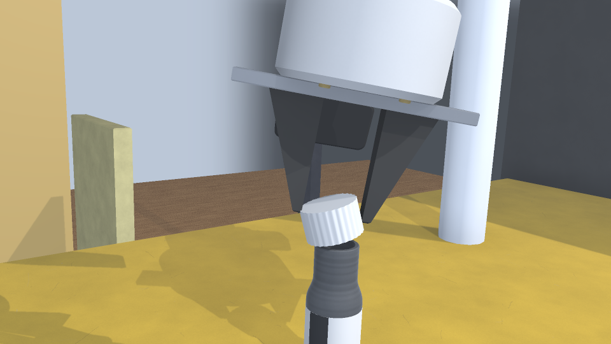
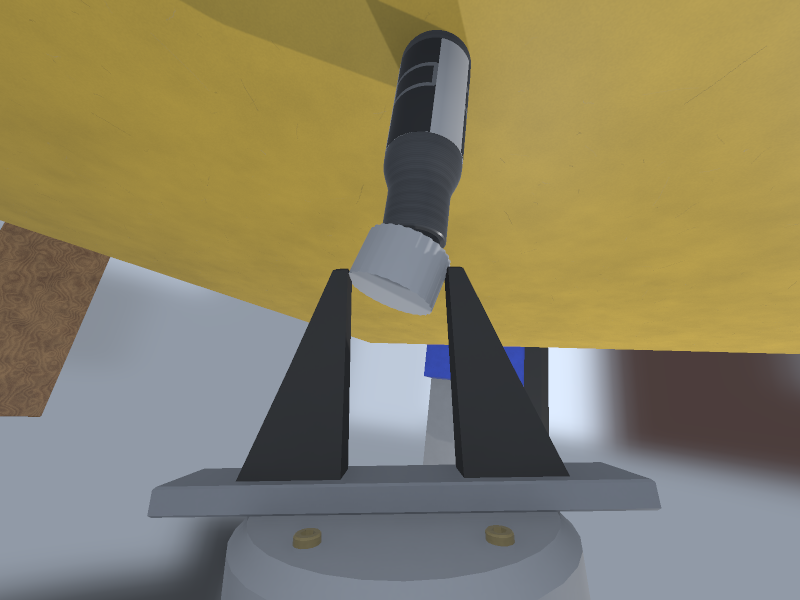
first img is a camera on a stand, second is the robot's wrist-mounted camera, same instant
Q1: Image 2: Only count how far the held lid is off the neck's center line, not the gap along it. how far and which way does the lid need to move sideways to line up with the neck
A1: 0.9 mm right
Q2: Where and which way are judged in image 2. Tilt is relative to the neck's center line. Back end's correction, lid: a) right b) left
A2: a
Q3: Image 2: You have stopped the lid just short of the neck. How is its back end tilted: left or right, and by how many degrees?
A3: Left, 15°
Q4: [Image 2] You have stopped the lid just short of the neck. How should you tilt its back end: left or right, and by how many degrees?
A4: Right, 15°
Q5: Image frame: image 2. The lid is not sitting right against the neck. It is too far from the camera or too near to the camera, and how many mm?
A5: Too near to the camera, by 1.3 mm.
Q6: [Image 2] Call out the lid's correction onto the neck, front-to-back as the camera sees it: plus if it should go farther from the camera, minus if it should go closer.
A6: +1.3 mm
